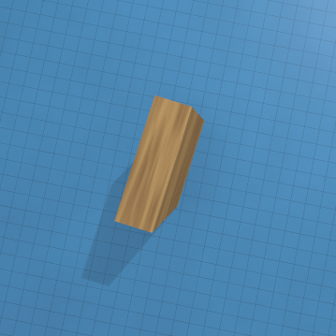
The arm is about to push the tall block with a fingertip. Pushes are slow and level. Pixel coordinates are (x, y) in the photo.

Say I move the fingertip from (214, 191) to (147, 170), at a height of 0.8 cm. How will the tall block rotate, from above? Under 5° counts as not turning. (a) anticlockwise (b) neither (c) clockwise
c
